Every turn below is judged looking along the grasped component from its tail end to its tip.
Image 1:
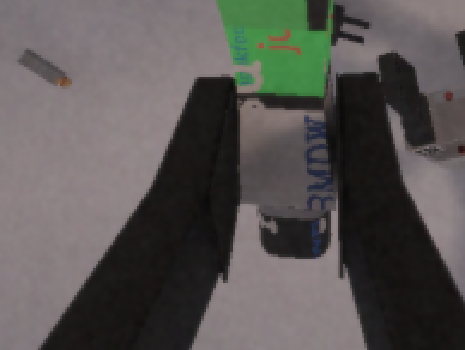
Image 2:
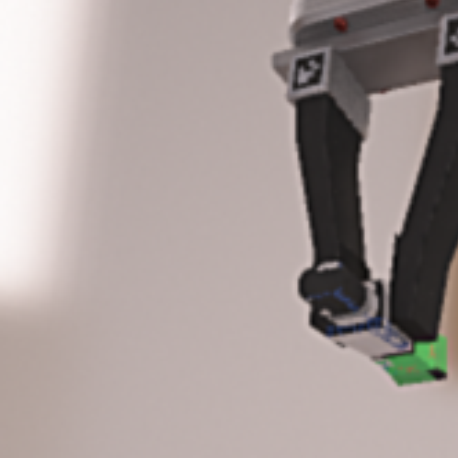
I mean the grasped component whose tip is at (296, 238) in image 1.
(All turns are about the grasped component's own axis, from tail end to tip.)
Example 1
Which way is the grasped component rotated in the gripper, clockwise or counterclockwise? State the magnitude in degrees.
6° clockwise

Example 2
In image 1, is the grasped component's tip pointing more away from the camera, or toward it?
away

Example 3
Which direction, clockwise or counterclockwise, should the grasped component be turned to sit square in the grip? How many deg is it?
6° counterclockwise

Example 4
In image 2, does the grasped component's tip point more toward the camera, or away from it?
toward
